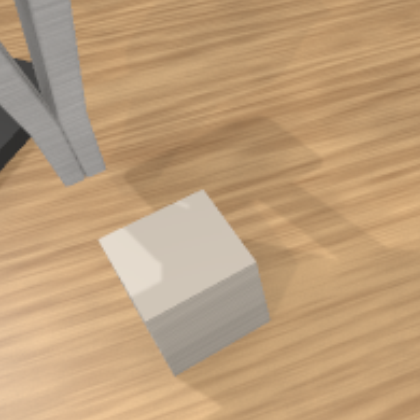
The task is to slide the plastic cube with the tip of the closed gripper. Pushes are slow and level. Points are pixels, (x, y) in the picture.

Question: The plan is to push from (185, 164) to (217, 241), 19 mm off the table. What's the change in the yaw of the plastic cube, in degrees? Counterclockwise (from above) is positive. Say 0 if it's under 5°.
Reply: -20
